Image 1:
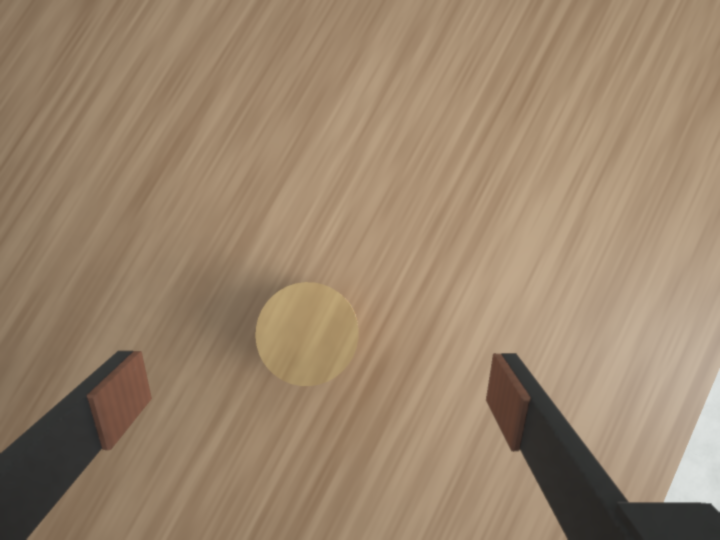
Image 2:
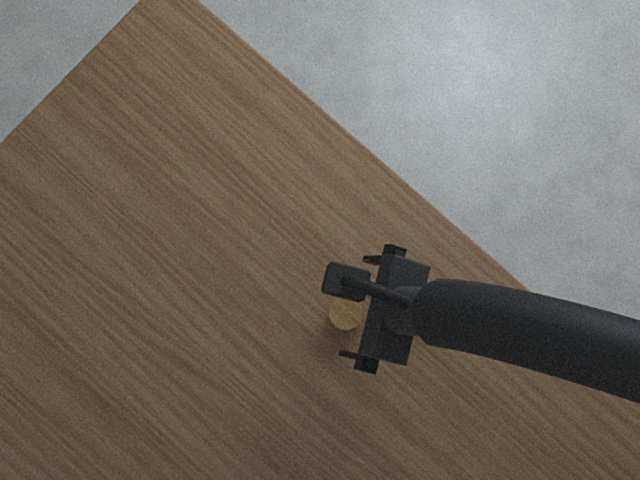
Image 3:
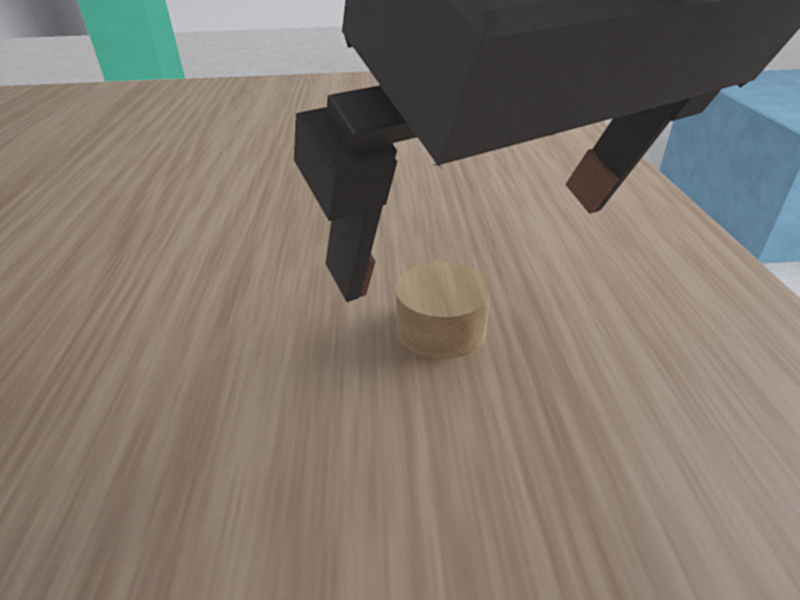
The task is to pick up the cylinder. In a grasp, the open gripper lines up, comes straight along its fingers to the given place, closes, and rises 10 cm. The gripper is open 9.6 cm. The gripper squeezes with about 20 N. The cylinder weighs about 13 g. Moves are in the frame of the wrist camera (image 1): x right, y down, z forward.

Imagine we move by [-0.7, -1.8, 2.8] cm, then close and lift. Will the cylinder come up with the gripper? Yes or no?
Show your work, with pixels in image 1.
Open fingertips: [173, 300] and [441, 302]
Their height above the table: 2.1 cm
Way in: clear.
The fingers overlap it by 0.3 cm from their tips.
Width at the pads: 3.5 cm
Once gripped, the pads press on it about 10° from head-on.
Weight: about 13 g
Center of mass: [310, 331]
The pads can hold that.
Answer: Yes

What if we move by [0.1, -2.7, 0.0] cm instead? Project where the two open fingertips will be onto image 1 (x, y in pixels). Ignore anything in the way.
[150, 278] and [491, 281]

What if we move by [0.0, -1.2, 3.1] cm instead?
[197, 316] and [458, 318]
